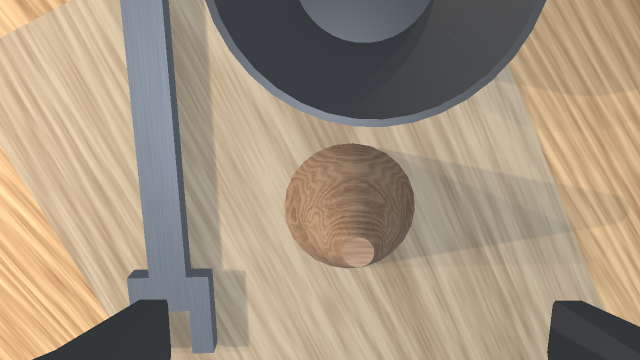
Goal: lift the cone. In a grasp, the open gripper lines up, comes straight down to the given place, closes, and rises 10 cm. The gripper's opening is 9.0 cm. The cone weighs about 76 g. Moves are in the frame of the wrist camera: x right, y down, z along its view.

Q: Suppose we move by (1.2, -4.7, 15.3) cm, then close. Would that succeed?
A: No.

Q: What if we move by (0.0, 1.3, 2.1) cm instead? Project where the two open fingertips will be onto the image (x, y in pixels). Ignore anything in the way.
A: (191, 352) and (516, 352)

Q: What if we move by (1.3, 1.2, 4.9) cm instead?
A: (250, 321) and (524, 322)
